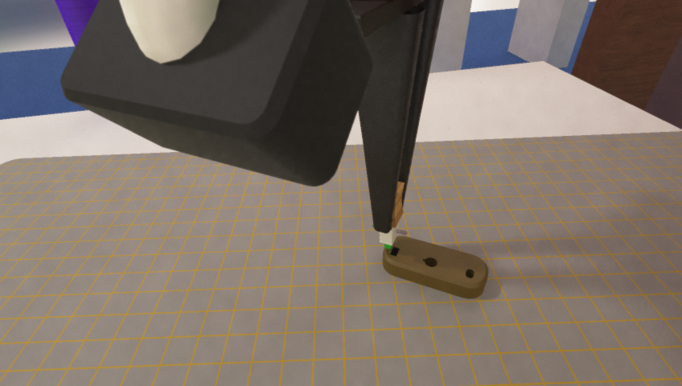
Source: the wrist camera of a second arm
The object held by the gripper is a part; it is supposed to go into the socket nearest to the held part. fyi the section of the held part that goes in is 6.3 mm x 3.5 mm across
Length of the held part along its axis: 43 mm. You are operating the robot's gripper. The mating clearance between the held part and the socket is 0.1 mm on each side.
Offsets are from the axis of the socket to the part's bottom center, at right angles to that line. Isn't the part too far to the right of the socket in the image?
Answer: No
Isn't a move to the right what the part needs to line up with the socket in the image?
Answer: Yes
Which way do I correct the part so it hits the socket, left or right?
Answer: right
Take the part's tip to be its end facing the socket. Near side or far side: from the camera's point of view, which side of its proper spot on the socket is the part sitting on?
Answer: Far side
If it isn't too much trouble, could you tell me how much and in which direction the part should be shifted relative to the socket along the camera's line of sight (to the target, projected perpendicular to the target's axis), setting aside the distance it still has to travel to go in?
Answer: 4 mm toward the camera
